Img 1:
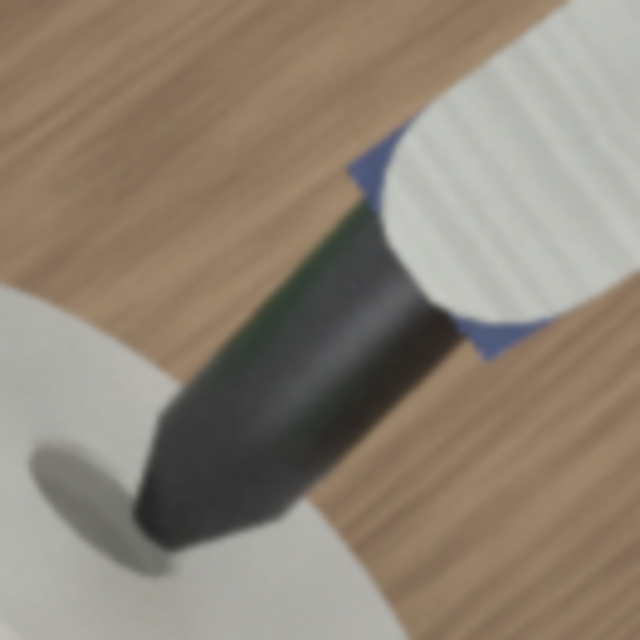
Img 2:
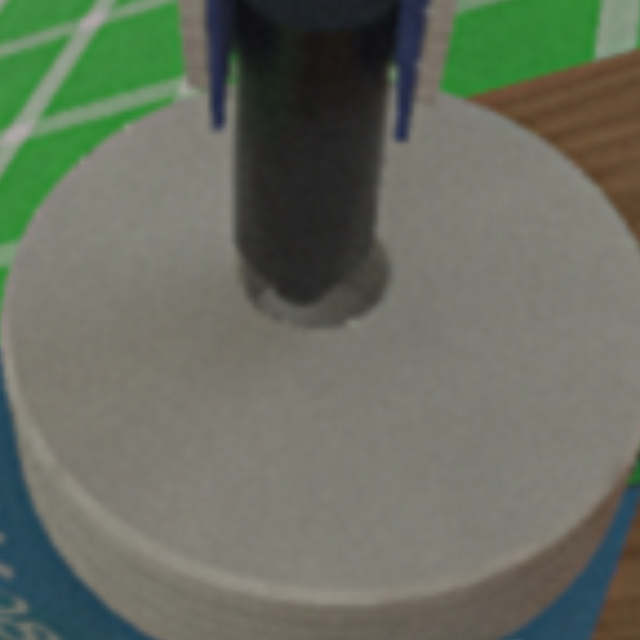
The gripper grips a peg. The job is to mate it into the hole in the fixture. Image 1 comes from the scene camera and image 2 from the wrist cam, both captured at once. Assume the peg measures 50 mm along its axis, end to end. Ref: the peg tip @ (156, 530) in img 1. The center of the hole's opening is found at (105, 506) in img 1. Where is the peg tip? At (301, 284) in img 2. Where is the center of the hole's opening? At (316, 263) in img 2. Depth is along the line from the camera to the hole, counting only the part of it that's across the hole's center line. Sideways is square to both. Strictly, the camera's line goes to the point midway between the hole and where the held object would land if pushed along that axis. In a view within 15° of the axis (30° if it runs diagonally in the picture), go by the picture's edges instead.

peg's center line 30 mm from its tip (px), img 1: (359, 323)
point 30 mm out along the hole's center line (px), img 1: (301, 301)
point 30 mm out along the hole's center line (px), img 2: (327, 97)
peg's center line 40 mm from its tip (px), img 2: (315, 47)
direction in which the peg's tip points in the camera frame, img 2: [-0.11, 0.69, 0.72]
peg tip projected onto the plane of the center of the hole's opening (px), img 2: (300, 297)
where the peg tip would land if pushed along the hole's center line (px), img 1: (139, 547)
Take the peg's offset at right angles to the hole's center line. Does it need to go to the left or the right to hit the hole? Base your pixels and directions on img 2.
right
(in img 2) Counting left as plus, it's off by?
1.7 mm
